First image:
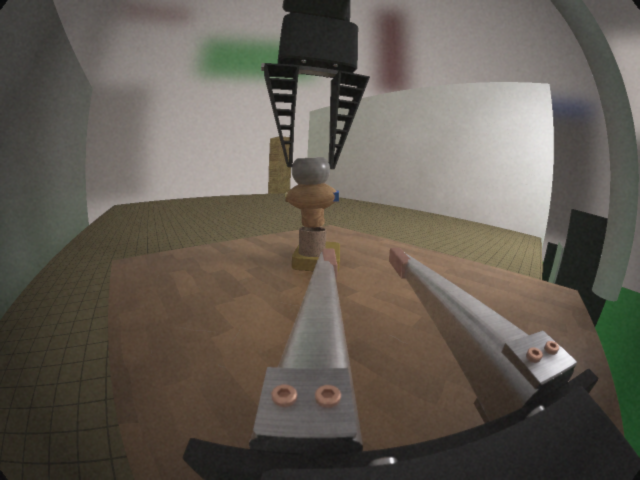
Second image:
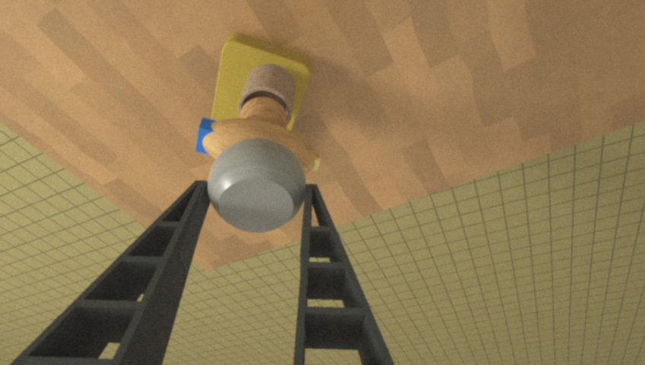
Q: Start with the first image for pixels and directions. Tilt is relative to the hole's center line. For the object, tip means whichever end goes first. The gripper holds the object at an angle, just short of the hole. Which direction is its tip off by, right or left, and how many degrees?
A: Right, 4.8 degrees

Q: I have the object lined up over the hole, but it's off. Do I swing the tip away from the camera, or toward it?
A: Toward the camera.
